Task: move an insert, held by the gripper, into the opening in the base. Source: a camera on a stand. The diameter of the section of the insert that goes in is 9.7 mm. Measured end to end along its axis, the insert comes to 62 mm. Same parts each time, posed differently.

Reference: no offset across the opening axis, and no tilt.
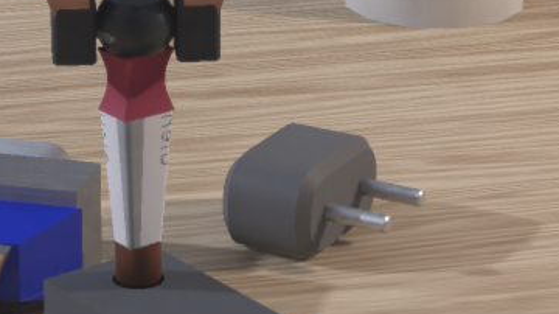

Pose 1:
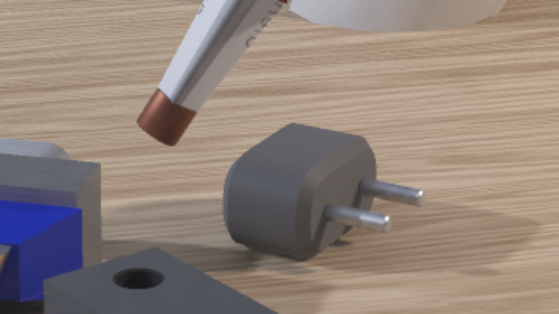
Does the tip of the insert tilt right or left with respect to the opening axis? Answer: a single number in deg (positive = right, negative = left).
-33
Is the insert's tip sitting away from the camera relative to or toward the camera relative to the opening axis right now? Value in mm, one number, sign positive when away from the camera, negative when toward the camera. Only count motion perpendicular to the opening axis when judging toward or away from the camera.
0.3
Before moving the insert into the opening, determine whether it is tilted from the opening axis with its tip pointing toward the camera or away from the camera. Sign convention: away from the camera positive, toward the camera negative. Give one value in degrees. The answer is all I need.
-5
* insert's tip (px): [155, 133]
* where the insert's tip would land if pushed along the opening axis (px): [156, 277]

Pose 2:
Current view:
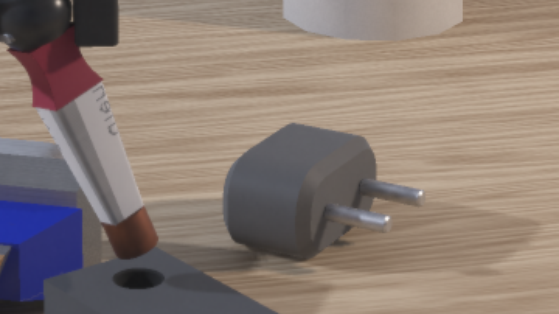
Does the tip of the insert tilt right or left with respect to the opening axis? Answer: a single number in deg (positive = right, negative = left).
22
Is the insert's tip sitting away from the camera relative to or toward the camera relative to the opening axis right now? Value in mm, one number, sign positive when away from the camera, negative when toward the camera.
0.0
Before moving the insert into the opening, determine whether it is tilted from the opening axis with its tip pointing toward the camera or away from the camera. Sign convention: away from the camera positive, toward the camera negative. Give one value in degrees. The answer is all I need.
2
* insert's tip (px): [137, 247]
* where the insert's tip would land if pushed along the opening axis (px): [138, 278]

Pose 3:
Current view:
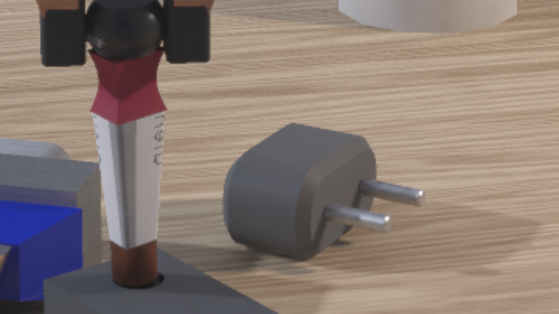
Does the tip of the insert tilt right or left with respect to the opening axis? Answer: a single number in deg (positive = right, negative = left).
1
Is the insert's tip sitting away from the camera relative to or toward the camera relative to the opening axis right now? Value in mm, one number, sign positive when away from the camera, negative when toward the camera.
-1.3
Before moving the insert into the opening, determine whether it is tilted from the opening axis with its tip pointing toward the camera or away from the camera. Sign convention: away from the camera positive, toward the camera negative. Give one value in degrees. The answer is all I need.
3
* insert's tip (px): [134, 276]
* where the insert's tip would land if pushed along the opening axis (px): [134, 281]

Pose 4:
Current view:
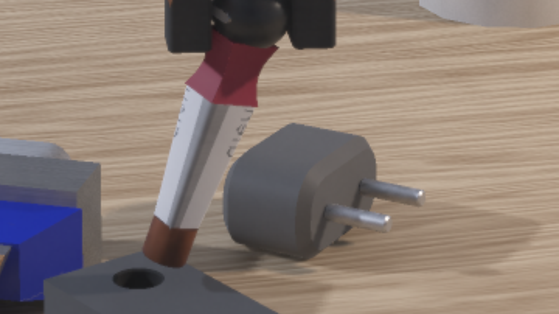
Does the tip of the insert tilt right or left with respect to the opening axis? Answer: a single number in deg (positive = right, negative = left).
-19
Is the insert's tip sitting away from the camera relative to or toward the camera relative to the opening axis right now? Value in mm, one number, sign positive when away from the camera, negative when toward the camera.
-0.9
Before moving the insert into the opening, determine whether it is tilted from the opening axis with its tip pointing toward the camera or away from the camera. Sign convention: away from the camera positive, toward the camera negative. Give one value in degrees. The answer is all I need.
-2
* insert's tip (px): [163, 257]
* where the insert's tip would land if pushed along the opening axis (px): [163, 280]

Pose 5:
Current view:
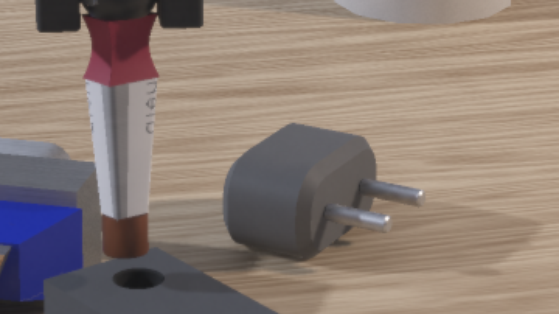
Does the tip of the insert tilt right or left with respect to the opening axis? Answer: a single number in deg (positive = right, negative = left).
1
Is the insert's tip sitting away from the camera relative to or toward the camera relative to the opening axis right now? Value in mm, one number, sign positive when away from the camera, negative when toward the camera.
-0.2
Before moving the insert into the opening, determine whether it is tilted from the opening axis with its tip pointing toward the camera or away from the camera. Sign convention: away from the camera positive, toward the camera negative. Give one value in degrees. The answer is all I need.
-5
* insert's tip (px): [125, 251]
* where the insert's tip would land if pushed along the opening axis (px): [126, 279]

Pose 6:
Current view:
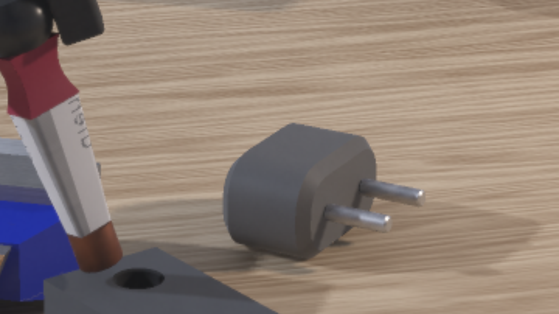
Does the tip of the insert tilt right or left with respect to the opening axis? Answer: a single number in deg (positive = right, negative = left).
18
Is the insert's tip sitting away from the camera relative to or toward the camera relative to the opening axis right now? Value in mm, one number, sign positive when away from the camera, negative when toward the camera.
-0.6
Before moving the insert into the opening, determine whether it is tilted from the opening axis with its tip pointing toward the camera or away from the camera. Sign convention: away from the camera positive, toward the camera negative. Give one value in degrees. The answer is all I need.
1
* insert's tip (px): [101, 261]
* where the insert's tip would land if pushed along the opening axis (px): [102, 280]

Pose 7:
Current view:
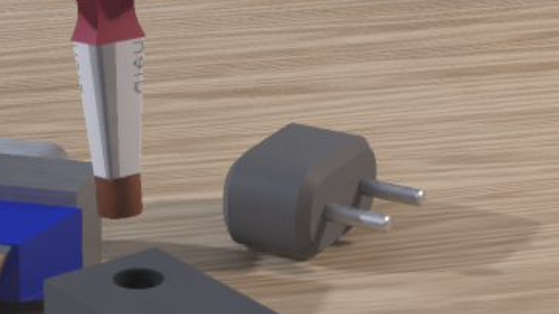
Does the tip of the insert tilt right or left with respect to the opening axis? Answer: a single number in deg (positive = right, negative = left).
3
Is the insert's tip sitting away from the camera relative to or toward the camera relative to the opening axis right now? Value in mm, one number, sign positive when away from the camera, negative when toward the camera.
6.6
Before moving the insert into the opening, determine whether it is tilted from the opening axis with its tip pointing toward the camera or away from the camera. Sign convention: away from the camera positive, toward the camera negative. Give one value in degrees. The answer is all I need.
-8
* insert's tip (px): [120, 213]
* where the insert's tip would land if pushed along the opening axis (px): [120, 266]
